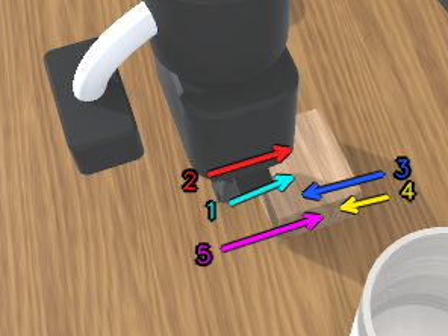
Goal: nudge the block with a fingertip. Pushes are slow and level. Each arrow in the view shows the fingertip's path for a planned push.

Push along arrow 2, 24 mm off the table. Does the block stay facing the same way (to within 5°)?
No
